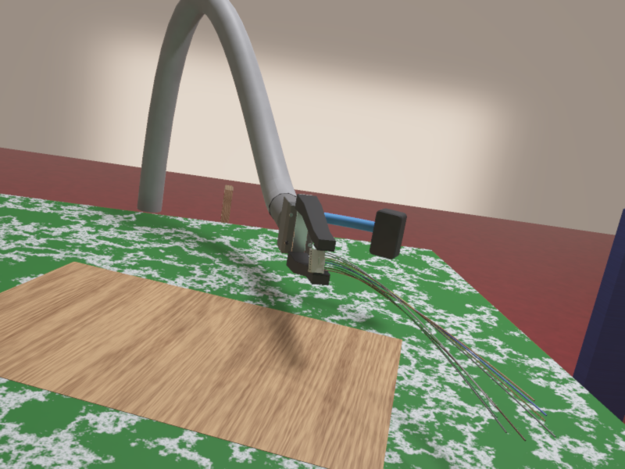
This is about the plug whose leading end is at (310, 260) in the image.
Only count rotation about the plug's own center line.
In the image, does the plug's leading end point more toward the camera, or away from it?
Toward
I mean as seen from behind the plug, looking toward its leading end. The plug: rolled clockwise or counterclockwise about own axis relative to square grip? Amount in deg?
Clockwise, 15 deg
